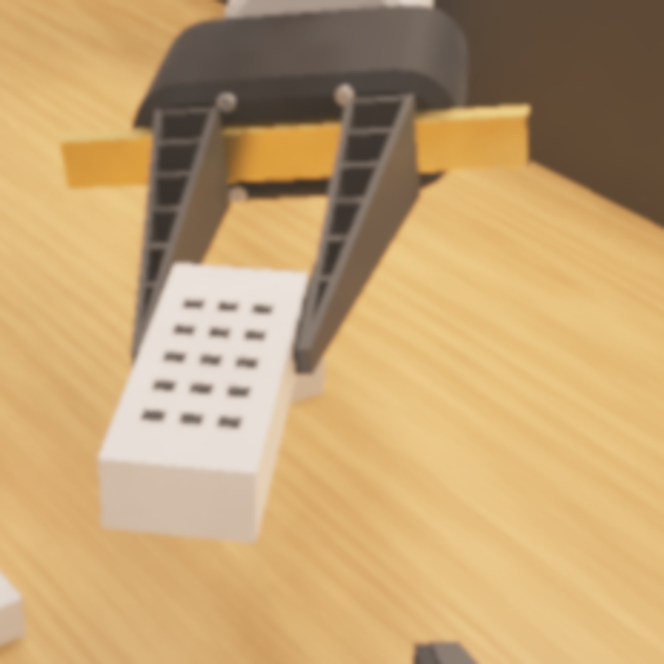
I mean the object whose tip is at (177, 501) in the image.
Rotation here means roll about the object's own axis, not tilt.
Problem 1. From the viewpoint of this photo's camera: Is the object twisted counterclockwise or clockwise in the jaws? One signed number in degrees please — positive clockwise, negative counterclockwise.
7
